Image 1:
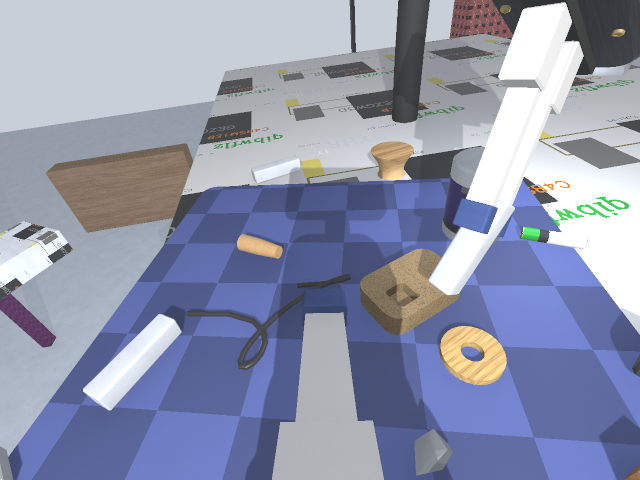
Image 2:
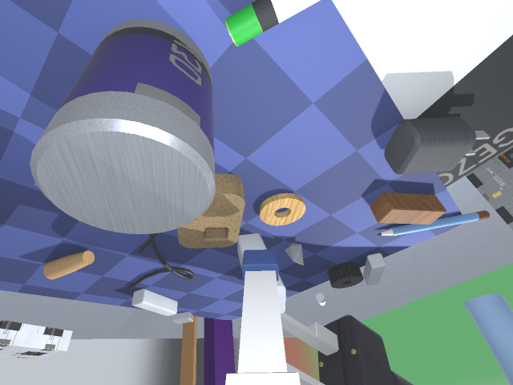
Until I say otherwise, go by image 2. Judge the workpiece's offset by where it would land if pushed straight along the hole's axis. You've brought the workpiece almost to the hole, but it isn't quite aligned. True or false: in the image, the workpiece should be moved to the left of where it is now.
True
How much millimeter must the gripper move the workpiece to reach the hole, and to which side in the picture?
23 mm to the left
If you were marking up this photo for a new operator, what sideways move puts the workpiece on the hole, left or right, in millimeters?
Left, 23 mm
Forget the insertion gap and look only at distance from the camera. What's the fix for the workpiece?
Move it away from the camera.
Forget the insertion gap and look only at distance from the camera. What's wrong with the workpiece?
Too close to the camera.
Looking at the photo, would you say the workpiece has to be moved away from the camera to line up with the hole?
Yes
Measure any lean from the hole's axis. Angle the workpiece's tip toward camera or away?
toward
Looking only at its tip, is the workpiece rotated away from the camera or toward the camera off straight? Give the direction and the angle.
Away from the camera, 34°
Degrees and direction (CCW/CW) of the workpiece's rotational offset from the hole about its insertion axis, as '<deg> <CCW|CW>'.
5 CCW
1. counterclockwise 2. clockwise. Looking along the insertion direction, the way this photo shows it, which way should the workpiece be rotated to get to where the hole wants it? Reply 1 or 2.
2
